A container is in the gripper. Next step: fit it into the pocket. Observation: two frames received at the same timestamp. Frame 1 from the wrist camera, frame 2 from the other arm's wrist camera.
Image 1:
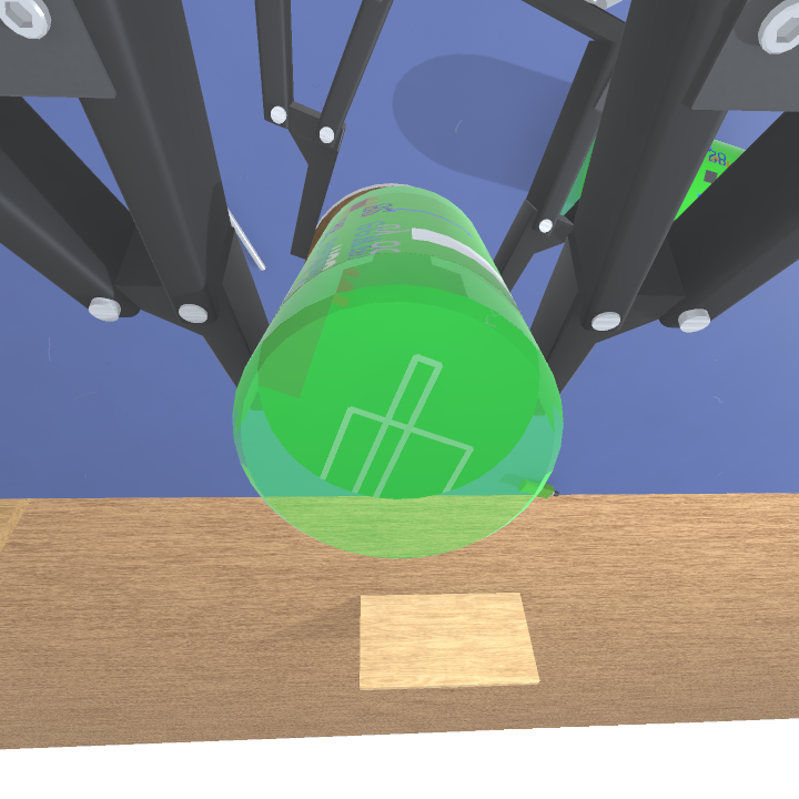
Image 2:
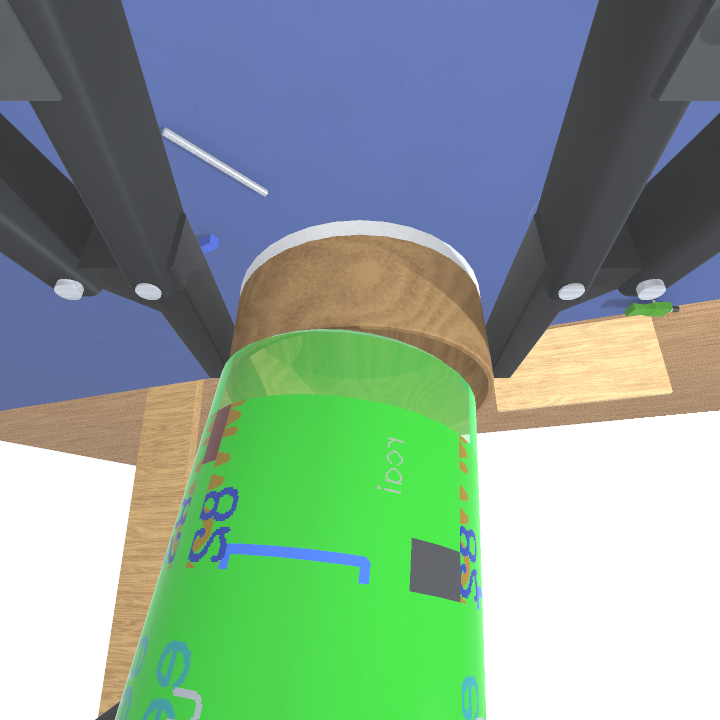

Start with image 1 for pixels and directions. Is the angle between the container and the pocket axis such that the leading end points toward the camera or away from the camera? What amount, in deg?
Away, 5°
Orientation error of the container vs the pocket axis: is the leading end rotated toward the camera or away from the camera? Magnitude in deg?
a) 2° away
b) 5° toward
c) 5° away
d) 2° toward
c
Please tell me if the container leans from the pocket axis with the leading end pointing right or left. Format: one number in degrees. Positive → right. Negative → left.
4
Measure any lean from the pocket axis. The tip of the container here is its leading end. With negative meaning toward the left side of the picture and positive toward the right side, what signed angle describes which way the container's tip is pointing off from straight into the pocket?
+4°
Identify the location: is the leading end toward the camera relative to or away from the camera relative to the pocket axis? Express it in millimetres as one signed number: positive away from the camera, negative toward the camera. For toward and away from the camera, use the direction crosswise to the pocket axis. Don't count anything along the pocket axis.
-11.0
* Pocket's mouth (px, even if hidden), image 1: (395, 301)
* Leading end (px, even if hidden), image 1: (400, 276)
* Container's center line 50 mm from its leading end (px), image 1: (399, 334)
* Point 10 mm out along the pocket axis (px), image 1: (397, 313)
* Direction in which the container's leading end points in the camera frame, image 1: [0.01, -0.51, 0.86]
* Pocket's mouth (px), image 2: (360, 399)
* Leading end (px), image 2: (348, 397)
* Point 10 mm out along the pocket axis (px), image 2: (360, 435)
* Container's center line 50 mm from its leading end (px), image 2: (316, 639)
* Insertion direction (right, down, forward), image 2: [0.00, -0.86, 0.51]
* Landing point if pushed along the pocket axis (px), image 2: (348, 379)
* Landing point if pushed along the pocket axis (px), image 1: (399, 271)
